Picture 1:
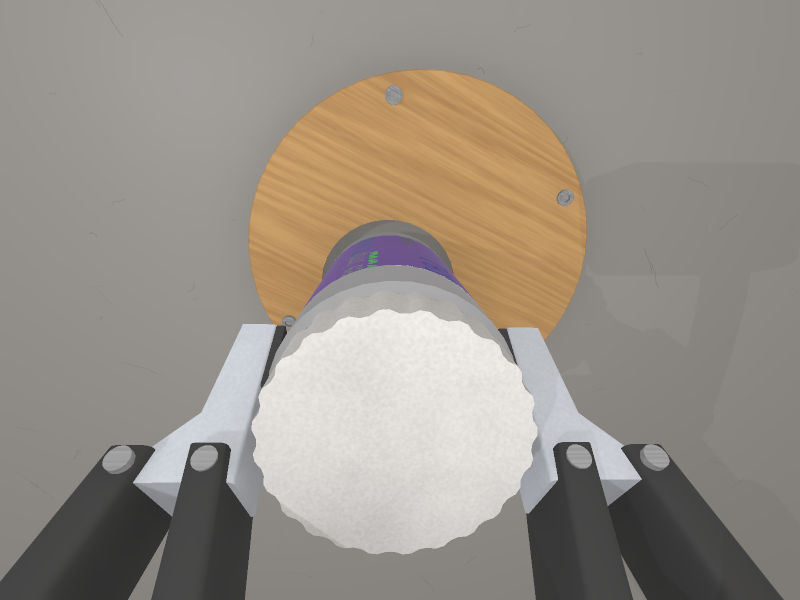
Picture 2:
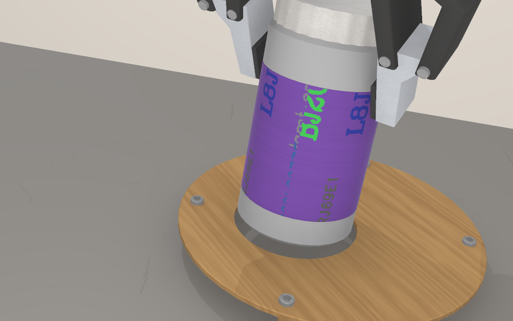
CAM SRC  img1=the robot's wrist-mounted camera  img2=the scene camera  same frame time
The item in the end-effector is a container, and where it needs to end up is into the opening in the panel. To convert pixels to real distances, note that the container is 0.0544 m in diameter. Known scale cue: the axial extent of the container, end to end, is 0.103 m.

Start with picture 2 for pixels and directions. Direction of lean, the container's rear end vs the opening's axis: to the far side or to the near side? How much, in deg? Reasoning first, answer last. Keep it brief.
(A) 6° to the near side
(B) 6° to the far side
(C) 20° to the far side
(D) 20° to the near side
Leading end at (293, 218)
50 mm back along its center line: (314, 119)
If it were straight, that would be at (308, 122)
The difference has a component of 4.8 px to the far side
At about 0.97 px/mm, that's 4.8 / 0.97 = 4.9 mm
Its rear end leans asin(4.9 / 50) = 6° that way, so its leading end points to the near side
Final answer: B

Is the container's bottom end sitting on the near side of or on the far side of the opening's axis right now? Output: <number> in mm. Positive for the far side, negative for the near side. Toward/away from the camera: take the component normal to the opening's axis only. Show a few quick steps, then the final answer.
Picture 2: leading end at (293, 218), opening at (295, 221)
Picture 1: leading end at (388, 293), opening at (388, 286)
Let g be the gap along the axis, d the offset away from picture 2's camera, and s the offset to the right in picture 2
s ≈ -1.0 mm
In picture 2 it looks 1.1 mm out along the axis: 0.84 g + 0.55 d = 1.1
In picture 1 it looks 3.5 mm out along the axis: 0.35 g - 0.86 d - 0.36 s = 3.5
Solving: g = 2.9 mm, d = -2.5 mm
Final answer: -2.5

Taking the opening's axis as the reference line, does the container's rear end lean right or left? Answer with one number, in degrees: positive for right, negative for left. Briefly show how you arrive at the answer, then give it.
Leading end at (293, 218)
50 mm back along its center line: (314, 119)
If it were straight, that would be at (308, 122)
The difference has a component of 5.4 px right
At about 2.28 px/mm, that's 5.4 / 2.28 = 2.4 mm
Its rear end leans asin(2.4 / 50) = 3° that way, so its leading end points left
Final answer: 3

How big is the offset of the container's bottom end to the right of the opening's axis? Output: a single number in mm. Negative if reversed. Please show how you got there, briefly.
Leading end at (293, 218), opening at (295, 221)
Gap along the axis ≈ 2.9 mm
Pushed straight in, it lands at (293, 223)
Its miss has a component of 2.2 px left
Scale that way ≈ 2.12 px/mm
Offset = 2.2 / 2.12 = 1.0 mm
Final answer: -1.0

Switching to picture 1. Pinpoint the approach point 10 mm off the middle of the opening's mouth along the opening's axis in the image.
(388, 294)

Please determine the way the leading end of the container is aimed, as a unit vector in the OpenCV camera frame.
[-0.04, -0.28, 0.96]

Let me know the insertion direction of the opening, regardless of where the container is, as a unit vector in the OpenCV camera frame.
[-0.04, -0.38, 0.92]

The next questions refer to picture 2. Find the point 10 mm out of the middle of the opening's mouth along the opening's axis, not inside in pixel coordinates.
(298, 203)

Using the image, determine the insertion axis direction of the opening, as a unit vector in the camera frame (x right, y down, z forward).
[-0.10, 0.87, 0.48]

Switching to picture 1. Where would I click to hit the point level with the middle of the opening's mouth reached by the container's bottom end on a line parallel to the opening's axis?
(388, 291)
